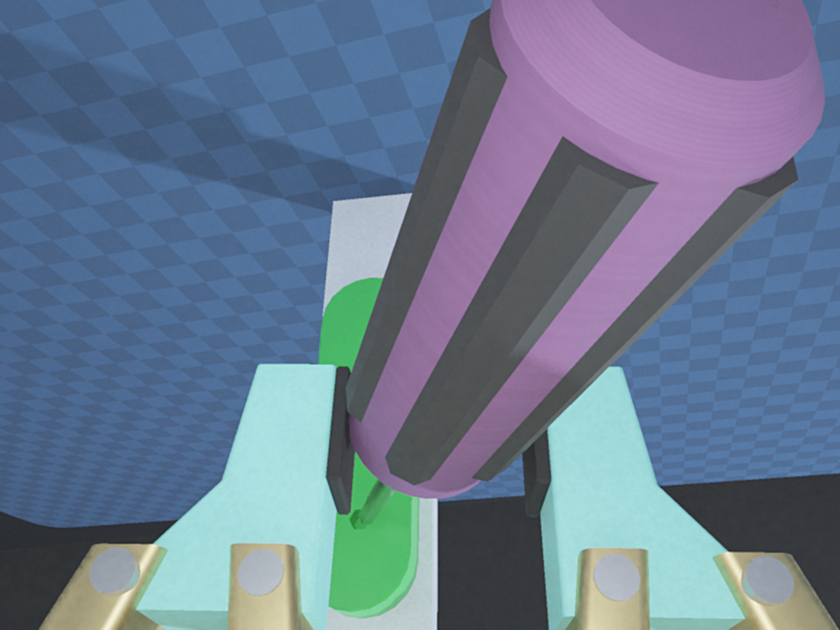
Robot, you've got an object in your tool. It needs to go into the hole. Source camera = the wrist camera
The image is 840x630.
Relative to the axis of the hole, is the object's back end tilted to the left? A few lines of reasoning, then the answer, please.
Tip at (366, 516)
50 mm back along its center line: (432, 409)
If it were straight, that would be at (272, 408)
The difference has a component of 152.4 px to the right
At about 7.82 px/mm, that's 152.4 / 7.82 = 19.5 mm
Its back end leans asin(19.5 / 50) = 23° that way, so its tip points to the left
Answer: No

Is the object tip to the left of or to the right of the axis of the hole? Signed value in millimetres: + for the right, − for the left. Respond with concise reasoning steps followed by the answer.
Tip at (366, 516), hole at (360, 519)
Gap along the axis ≈ 1.6 mm
Pushed straight in, it lands at (368, 518)
Its miss has a component of 8.8 px to the right
Scale that way ≈ 5.31 px/mm
Offset = 8.8 / 5.31 = 1.7 mm
Answer: 1.7
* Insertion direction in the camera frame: [0.17, 0.50, 0.85]
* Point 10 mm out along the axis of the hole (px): (346, 503)
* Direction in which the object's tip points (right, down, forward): [-0.23, 0.50, 0.84]
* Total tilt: 23 degrees
